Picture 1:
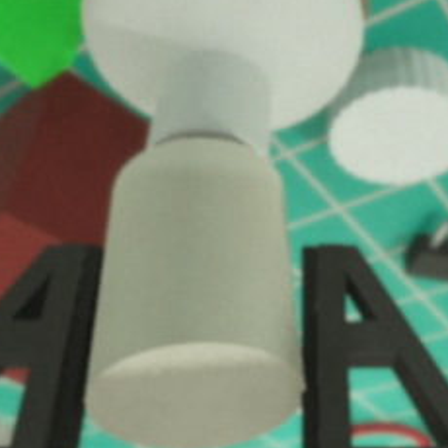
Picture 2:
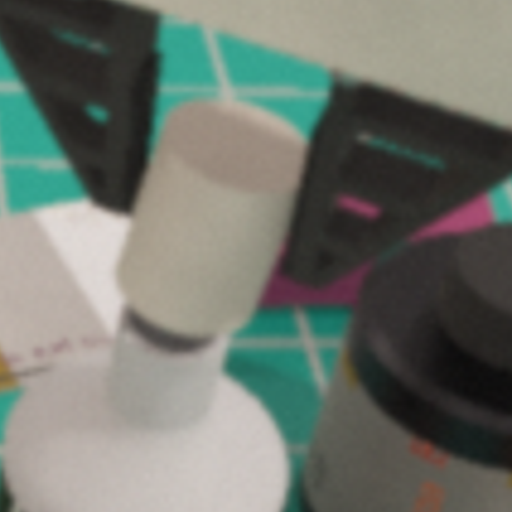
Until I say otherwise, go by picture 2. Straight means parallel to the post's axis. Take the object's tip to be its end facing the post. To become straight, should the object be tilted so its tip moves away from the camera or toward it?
It should be tilted so its tip moves away from the camera.
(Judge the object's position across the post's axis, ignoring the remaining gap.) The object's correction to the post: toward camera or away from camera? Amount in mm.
Toward camera, 1.4 mm.
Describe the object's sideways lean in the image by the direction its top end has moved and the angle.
Right, 6°
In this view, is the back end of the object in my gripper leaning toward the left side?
No
